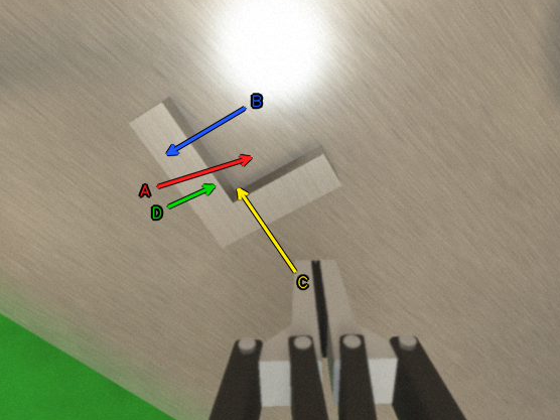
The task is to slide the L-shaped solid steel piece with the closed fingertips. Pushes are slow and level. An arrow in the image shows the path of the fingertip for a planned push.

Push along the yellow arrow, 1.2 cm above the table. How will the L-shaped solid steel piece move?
It slides along with almost no turn.
